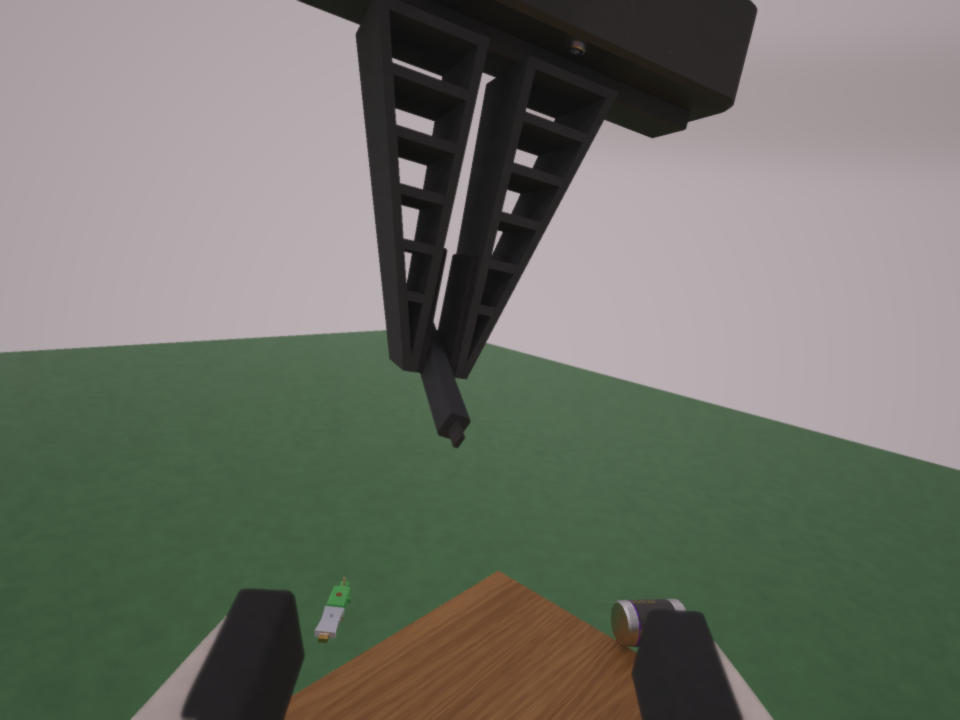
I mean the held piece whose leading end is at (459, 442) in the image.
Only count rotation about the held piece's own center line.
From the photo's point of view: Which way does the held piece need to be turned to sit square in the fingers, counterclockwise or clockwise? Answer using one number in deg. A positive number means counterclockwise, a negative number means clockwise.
13
